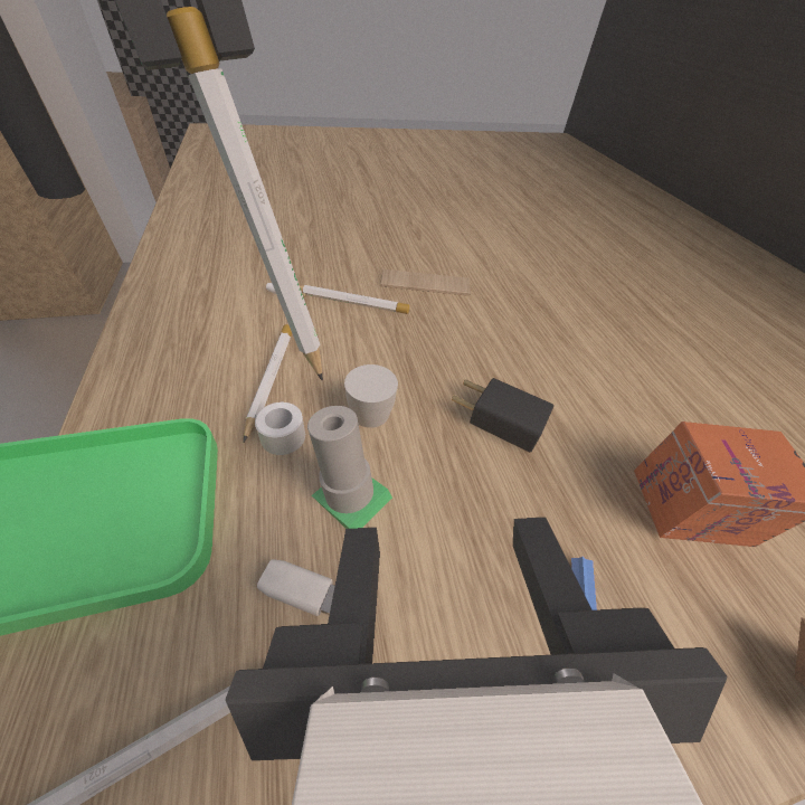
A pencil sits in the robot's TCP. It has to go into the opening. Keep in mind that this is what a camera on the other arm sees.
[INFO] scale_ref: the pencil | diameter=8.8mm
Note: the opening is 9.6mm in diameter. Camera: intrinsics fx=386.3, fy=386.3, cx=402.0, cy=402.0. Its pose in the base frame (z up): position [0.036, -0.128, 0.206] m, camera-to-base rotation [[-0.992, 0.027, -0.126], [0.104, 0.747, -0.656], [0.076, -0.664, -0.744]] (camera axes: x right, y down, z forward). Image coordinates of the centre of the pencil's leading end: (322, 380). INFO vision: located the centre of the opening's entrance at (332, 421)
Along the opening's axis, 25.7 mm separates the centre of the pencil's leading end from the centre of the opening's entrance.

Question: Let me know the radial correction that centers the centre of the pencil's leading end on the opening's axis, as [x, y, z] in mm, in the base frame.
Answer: [0.0, 0.0, 0.0]
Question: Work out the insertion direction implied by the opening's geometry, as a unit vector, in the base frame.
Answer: [-0.12, 0.12, -0.99]
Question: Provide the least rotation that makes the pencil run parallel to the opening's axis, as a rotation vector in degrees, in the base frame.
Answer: [-1, -6, -1]
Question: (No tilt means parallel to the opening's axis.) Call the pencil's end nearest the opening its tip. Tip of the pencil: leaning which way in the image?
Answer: Right
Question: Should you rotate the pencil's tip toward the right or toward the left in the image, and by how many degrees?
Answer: Toward the left, 6°
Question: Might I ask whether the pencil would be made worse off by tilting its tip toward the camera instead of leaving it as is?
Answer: Yes
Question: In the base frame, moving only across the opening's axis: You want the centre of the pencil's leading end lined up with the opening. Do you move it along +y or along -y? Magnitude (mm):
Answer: 0.0 mm
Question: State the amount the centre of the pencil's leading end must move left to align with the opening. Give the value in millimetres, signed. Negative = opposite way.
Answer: 0.0
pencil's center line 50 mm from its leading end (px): (280, 269)
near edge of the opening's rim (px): (334, 428)
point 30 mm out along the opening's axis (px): (320, 372)
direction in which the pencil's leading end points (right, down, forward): [0.16, 0.74, 0.65]
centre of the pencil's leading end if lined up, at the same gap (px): (322, 380)
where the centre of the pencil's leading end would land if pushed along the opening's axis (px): (332, 421)
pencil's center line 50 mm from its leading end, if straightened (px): (294, 268)
